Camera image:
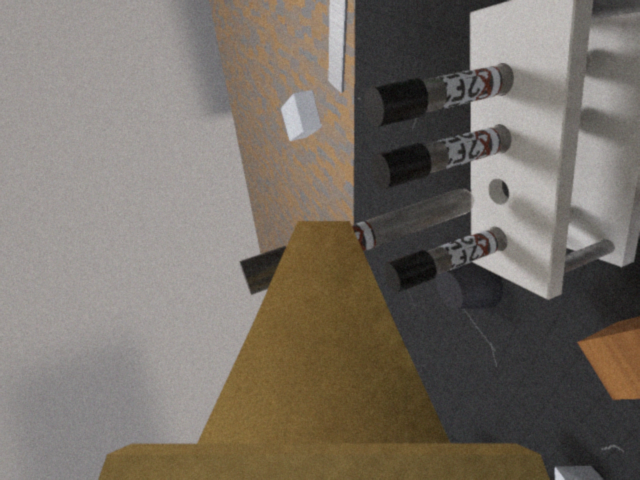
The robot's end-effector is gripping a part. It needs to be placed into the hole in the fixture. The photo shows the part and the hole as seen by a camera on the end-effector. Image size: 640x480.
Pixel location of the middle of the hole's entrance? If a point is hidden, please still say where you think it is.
(498, 191)

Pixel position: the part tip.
(470, 198)

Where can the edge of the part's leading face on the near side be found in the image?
(474, 196)

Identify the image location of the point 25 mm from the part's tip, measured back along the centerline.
(403, 222)

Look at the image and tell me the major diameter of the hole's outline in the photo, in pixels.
27

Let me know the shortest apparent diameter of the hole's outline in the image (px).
20

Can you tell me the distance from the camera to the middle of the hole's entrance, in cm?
13.4 cm

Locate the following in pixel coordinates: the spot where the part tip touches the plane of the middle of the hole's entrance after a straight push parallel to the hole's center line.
(493, 190)

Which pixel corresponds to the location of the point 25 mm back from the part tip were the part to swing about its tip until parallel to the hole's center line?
(403, 219)

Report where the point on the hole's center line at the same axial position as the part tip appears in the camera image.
(476, 199)

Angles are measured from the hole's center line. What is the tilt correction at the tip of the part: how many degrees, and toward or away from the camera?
2° away from the camera

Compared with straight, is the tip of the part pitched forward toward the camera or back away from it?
The tip is pitched forward toward the camera.

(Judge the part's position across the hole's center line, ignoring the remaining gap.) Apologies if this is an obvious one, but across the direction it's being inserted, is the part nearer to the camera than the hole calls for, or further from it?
further

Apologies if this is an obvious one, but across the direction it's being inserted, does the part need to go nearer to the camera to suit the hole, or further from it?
nearer

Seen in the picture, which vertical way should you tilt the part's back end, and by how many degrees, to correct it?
Up, 2°

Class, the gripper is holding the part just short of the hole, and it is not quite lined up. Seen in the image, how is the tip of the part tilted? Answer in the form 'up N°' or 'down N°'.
up 2°

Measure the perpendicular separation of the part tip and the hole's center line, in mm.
2
